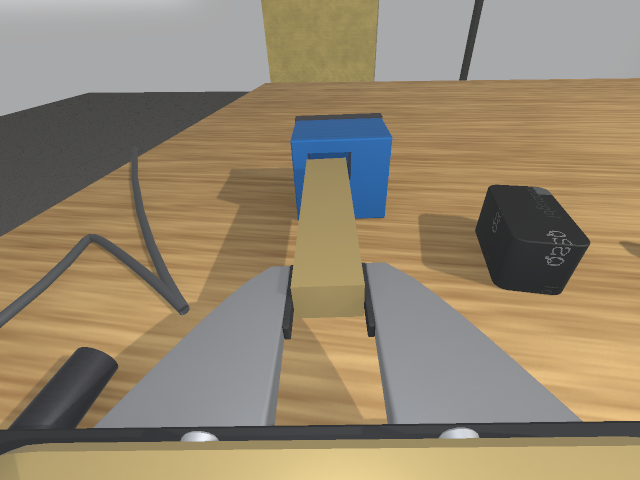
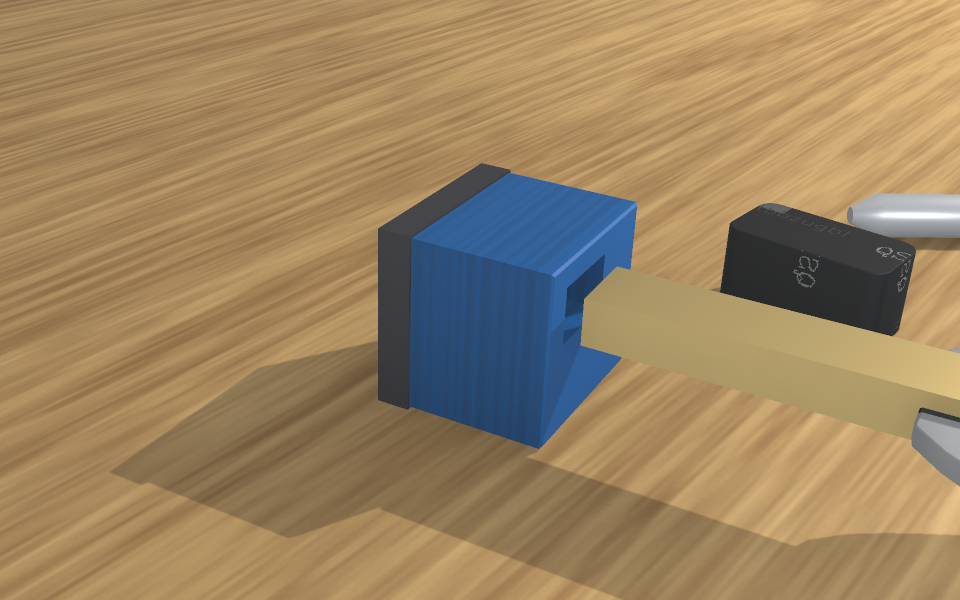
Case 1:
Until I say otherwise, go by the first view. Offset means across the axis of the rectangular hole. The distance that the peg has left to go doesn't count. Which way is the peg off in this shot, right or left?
It's off to the left.
